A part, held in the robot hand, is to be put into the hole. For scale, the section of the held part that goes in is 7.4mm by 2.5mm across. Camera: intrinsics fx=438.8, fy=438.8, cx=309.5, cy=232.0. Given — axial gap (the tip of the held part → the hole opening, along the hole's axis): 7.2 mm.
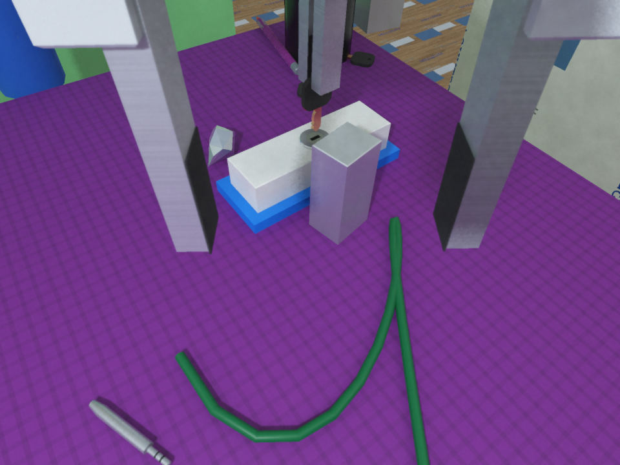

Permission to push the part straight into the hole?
Yes. It's lined up and straight, so slide it straight in.
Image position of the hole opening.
(315, 137)
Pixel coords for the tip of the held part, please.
(315, 130)
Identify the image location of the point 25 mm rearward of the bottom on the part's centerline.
(316, 100)
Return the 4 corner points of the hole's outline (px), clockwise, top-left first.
(309, 138), (318, 134), (320, 137), (312, 141)
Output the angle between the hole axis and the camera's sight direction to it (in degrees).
52°
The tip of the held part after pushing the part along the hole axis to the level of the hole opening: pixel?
(315, 137)
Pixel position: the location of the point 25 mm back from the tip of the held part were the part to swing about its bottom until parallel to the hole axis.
(316, 100)
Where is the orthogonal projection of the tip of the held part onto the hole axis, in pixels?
(315, 129)
